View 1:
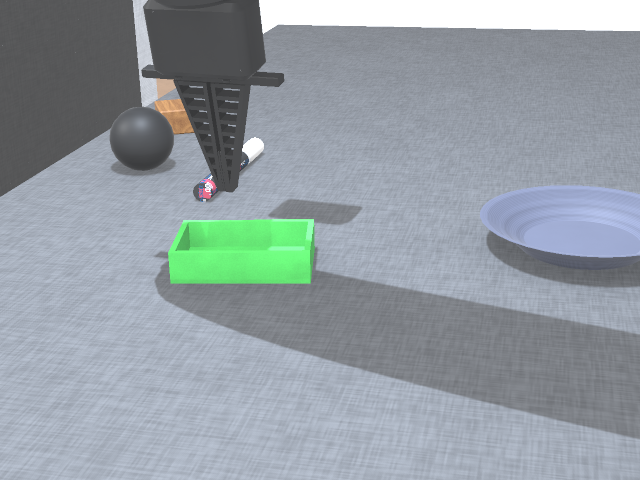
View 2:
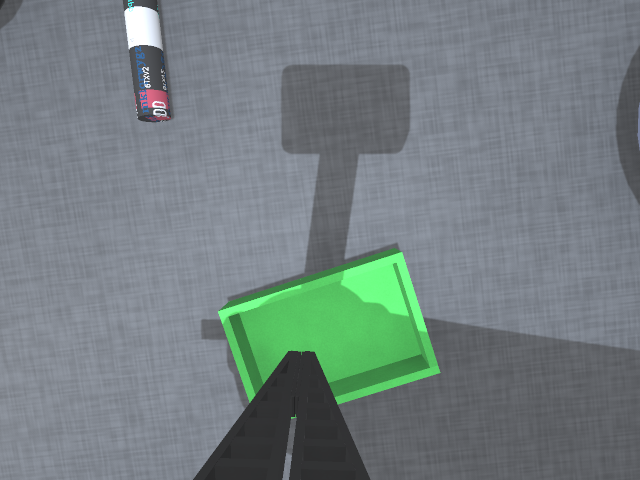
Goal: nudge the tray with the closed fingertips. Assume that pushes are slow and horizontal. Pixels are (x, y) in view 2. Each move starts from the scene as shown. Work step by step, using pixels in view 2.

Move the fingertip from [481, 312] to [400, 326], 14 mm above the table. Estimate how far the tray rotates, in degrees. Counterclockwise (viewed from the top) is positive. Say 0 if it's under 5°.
Center of mass: [329, 333]
The line of the push goes through the center of mass.
That leaves almost no lever to turn it.
Answer: 0

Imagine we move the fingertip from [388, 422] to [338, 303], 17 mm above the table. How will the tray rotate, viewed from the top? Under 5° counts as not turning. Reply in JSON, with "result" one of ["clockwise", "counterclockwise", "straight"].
Center of mass: [329, 333]
Looking along the push, its line passes 11 mm right of the center of mass.
Pushing on the right turns it counterclockwise.
Answer: {"result": "counterclockwise"}

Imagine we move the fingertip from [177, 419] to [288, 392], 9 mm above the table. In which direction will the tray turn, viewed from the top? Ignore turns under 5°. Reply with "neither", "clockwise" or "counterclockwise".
Center of mass: [329, 333]
Looking along the push, its line passes 25 mm right of the center of mass.
Pushing on the right turns it counterclockwise.
Answer: counterclockwise

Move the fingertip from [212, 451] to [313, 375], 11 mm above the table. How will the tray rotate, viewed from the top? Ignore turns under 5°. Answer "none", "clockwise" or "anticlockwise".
Center of mass: [329, 333]
Looking along the push, its line passes 12 mm right of the center of mass.
Pushing on the right turns it counterclockwise.
Answer: anticlockwise

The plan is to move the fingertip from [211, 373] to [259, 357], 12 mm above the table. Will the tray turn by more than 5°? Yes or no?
Center of mass: [329, 333]
The line of the push goes through the center of mass.
That leaves almost no lever to turn it.
Answer: No
